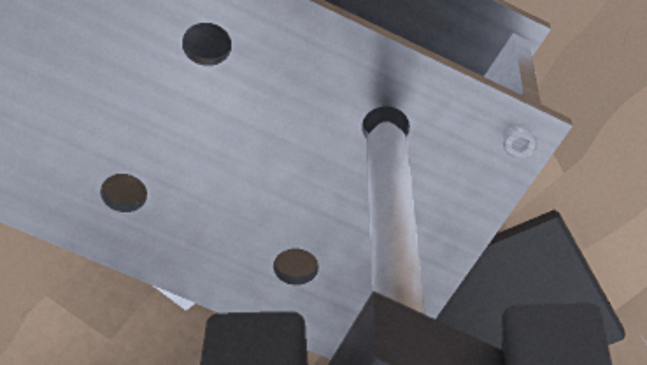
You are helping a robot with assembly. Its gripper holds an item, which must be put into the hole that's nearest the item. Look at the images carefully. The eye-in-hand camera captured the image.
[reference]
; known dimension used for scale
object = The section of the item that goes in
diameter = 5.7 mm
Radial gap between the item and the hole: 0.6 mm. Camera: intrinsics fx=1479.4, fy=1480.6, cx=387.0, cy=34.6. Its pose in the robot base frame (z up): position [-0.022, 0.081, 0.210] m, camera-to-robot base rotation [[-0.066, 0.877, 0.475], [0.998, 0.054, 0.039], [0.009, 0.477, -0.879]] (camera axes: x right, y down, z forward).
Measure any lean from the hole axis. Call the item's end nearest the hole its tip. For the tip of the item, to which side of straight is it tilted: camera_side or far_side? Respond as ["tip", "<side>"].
["tip", "far_side"]
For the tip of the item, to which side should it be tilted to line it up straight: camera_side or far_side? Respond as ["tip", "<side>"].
["tip", "camera_side"]
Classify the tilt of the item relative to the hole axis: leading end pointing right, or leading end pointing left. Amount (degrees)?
left, 1°
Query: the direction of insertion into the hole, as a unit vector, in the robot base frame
[0.00, 0.00, -1.00]
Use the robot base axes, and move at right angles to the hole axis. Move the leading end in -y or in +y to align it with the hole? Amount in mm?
0 mm
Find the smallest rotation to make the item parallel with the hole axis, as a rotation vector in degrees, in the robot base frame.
[1, 8, 0]
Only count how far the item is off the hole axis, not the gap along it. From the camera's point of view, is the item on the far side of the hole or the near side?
The near side
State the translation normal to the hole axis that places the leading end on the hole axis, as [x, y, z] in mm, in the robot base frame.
[1.3, 0.1, 0.0]
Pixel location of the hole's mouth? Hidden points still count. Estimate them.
(385, 126)
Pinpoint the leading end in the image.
(386, 133)
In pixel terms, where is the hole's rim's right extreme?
(409, 126)
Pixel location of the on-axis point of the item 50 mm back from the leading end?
(400, 325)
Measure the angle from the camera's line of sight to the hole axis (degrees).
32°
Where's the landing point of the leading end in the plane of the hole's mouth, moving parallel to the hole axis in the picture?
(385, 119)
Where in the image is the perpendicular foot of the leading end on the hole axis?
(386, 141)
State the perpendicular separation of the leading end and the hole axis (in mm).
1 mm
